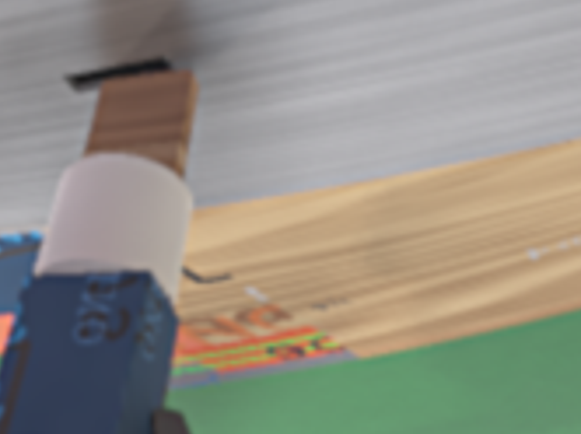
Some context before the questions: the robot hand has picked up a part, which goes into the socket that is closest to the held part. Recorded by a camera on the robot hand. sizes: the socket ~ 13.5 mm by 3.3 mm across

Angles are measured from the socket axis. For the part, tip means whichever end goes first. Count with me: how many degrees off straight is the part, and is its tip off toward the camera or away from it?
11 degrees, away from the camera.

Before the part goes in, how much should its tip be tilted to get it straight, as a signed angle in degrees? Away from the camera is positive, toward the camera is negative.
-11°

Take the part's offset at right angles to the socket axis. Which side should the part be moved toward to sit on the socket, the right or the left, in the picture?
left

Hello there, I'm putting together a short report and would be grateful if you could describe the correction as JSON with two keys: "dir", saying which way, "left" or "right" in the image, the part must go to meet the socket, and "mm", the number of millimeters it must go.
{"dir": "left", "mm": 4.2}

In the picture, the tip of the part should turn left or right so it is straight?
left

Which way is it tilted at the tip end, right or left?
right

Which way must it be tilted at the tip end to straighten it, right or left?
left
